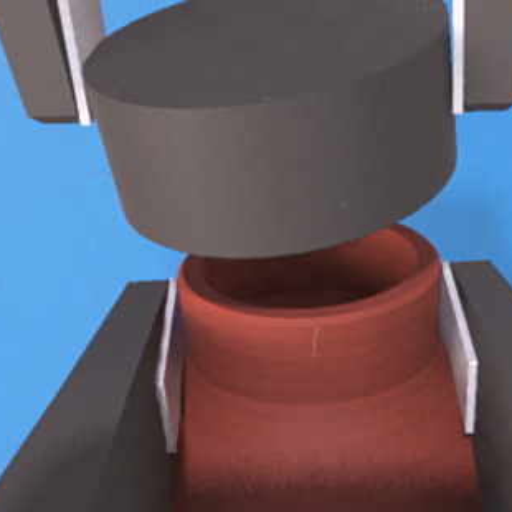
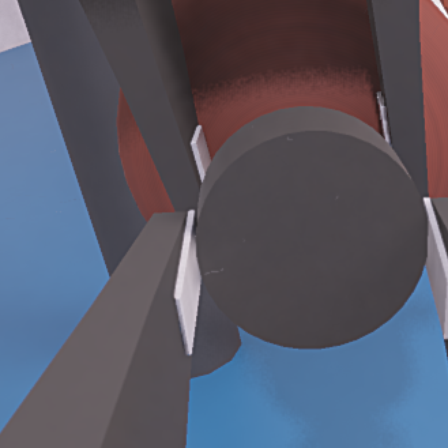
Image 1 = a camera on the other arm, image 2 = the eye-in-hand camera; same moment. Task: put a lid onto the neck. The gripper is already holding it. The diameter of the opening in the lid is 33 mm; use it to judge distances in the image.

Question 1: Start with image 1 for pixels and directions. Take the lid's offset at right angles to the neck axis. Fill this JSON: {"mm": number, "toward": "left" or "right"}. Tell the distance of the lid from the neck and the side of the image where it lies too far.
{"mm": 1.6, "toward": "left"}
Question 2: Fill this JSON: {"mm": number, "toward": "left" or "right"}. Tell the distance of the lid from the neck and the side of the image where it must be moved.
{"mm": 1.6, "toward": "right"}
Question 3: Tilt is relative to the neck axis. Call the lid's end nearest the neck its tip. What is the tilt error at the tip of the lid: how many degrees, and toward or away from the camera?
5° away from the camera
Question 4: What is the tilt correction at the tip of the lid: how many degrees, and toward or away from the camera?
5° toward the camera
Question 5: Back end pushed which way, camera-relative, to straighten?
Away from the camera.
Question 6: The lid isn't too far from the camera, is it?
No, it isn't.
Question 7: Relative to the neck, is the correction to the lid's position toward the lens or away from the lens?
Away from the lens
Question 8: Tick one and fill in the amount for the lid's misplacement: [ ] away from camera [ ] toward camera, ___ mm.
Toward camera, 7.1 mm
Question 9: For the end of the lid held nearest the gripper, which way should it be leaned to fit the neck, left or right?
right
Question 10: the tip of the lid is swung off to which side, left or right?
right
